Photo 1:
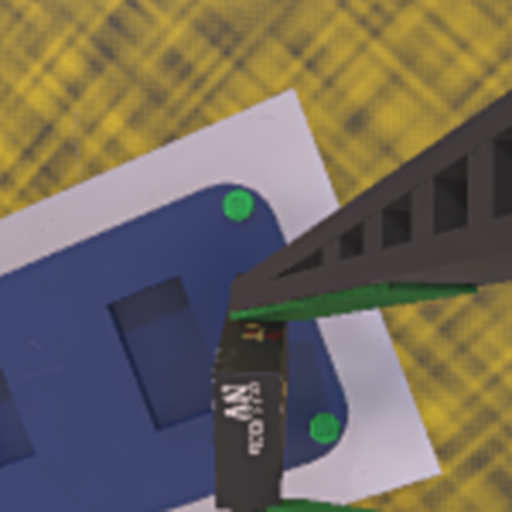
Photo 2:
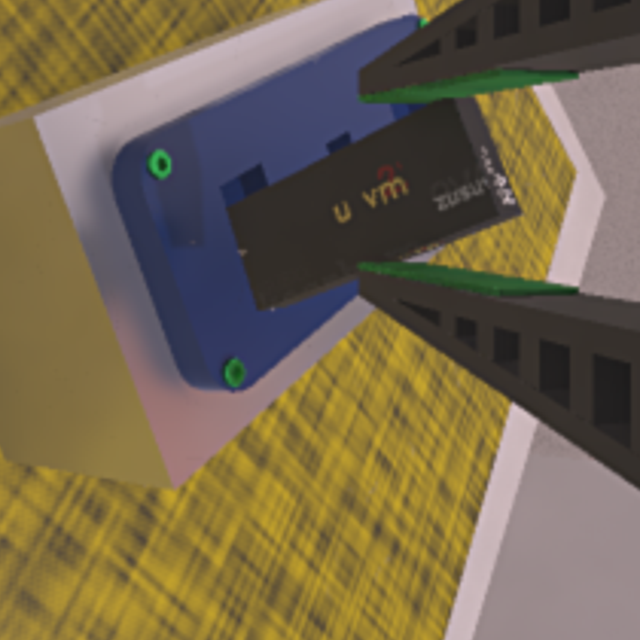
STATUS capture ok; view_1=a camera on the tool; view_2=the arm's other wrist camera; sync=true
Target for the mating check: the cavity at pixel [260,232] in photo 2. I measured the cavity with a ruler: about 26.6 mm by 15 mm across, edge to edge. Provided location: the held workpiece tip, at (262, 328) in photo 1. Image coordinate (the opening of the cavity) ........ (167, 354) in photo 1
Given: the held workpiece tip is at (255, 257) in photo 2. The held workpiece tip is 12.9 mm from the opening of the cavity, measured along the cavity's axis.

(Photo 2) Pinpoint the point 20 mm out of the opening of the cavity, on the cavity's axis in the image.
(338, 223)
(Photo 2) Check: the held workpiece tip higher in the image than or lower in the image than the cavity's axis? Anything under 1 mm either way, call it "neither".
lower
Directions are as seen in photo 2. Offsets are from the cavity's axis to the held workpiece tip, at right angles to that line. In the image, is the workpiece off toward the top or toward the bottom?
Bottom
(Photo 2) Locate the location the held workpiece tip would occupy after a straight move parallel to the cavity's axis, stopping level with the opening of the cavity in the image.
(205, 262)
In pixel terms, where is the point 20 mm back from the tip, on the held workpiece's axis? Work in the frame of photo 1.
(257, 368)
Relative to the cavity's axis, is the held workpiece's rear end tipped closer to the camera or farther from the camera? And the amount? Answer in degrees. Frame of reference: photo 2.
3° farther
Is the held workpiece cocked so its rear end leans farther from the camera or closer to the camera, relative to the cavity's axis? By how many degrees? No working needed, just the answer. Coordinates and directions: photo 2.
3° farther
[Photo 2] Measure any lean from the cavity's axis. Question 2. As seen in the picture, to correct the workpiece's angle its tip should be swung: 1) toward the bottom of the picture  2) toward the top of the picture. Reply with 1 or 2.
2
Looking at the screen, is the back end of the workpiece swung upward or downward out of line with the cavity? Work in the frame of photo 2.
upward
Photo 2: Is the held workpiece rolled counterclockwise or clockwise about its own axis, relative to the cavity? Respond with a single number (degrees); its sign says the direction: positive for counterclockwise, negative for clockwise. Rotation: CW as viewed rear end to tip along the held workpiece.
-21
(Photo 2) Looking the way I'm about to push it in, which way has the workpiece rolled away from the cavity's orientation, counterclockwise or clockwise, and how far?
Clockwise, 21°.
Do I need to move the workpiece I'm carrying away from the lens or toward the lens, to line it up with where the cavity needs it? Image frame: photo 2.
I need to move it away from the lens.
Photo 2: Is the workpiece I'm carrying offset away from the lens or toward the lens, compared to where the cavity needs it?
It's offset toward the lens.
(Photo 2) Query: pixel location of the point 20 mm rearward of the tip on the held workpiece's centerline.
(339, 220)
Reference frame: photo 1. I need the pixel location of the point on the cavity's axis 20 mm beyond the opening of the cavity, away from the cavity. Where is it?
(156, 363)
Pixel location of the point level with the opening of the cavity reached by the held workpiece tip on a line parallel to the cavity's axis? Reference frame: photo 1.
(262, 325)
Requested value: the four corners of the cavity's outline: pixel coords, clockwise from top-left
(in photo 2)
(219, 186), (261, 162), (299, 275), (260, 304)
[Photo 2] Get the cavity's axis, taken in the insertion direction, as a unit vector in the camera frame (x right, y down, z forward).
[-0.68, 0.13, 0.72]
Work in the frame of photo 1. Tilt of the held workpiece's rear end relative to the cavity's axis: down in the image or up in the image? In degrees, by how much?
15° down
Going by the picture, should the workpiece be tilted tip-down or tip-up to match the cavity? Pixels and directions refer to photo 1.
tip-down
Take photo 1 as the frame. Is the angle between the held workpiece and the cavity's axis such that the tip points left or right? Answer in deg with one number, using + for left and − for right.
-2
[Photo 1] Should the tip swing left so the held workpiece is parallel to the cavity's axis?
yes
